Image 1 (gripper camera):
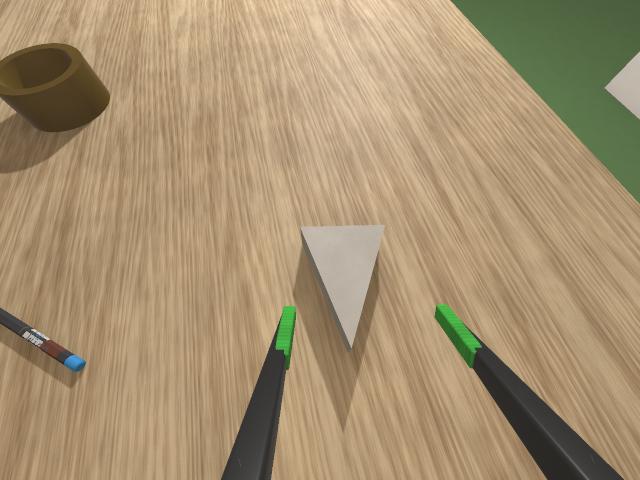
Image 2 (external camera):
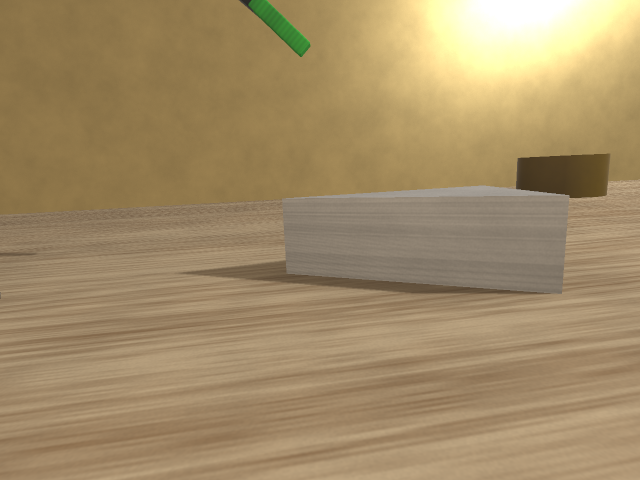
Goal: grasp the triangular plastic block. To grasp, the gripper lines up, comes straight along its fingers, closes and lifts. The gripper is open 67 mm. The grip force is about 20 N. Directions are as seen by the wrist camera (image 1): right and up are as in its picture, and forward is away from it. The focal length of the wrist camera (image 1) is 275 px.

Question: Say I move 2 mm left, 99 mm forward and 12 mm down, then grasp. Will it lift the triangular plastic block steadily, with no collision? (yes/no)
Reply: yes

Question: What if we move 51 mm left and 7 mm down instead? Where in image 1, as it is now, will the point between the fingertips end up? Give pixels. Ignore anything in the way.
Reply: [260, 326]

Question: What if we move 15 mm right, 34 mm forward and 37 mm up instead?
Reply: [381, 235]

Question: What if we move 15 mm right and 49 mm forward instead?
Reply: [375, 292]
